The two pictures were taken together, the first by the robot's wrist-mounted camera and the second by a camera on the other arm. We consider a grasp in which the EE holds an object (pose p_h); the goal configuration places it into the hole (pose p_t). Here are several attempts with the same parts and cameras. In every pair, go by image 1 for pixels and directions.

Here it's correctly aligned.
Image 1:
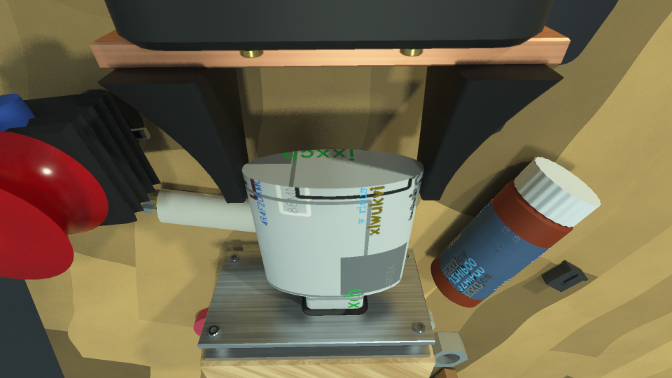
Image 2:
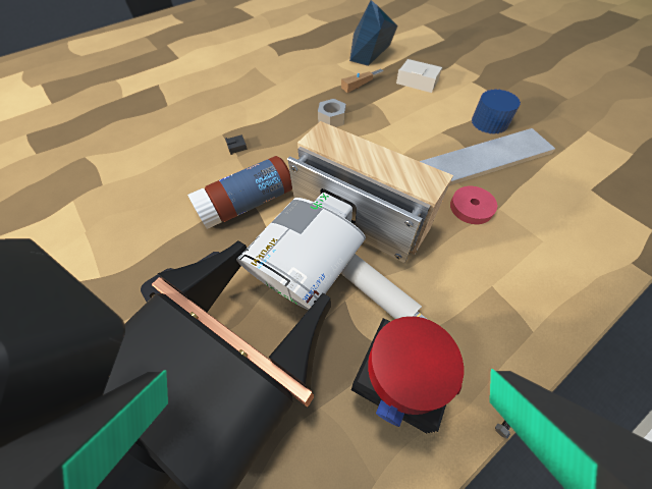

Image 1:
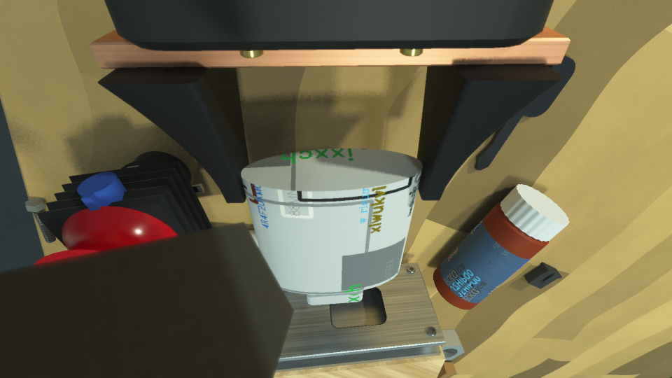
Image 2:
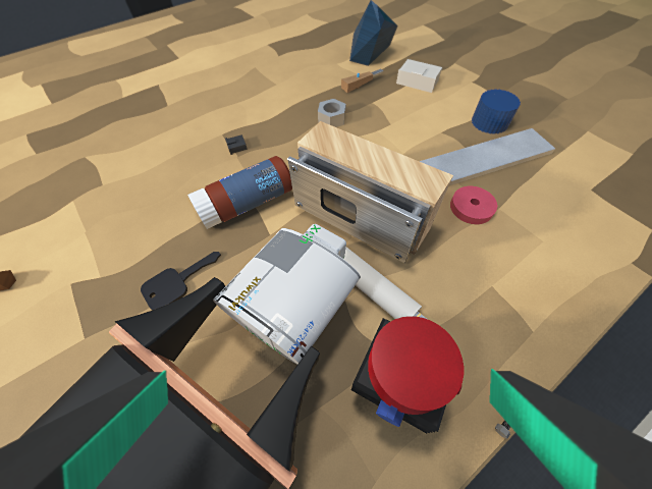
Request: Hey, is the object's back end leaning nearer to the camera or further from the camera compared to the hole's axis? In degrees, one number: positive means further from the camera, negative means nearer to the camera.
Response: -3
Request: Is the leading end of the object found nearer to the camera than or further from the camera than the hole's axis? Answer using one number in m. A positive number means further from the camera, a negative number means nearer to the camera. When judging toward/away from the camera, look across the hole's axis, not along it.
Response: -0.008
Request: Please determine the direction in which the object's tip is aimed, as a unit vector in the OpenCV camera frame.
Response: [0.00, 0.74, 0.67]

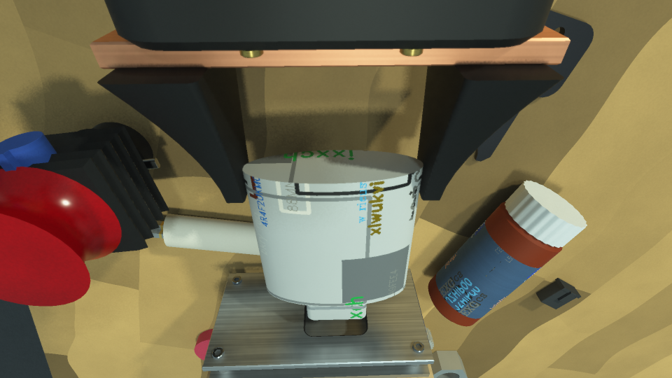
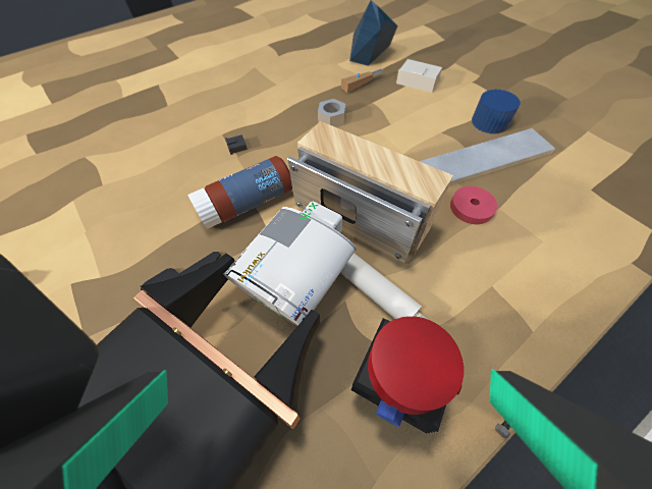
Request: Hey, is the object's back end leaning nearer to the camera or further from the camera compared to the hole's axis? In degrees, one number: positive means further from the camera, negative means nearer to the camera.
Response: 3
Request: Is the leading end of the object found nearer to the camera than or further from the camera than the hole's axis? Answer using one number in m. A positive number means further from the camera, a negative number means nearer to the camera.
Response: -0.002
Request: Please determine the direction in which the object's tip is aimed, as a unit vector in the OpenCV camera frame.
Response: [0.02, 0.83, 0.56]

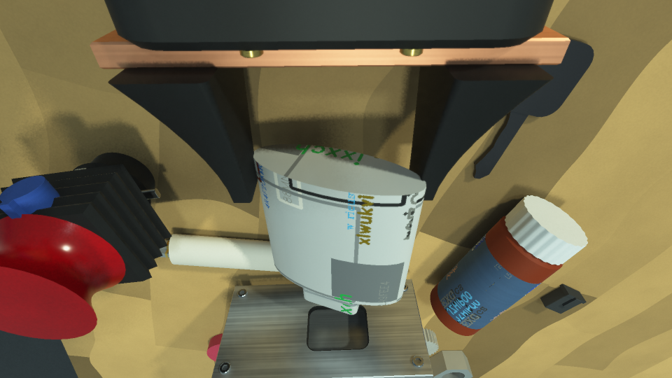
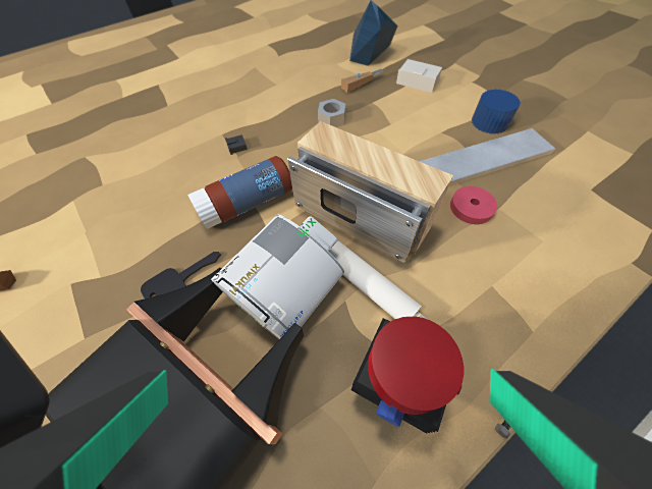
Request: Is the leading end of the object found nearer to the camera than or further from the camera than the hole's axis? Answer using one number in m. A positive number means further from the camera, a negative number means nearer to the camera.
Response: 0.006
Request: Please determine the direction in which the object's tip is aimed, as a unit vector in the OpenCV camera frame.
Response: [0.00, 0.77, 0.64]
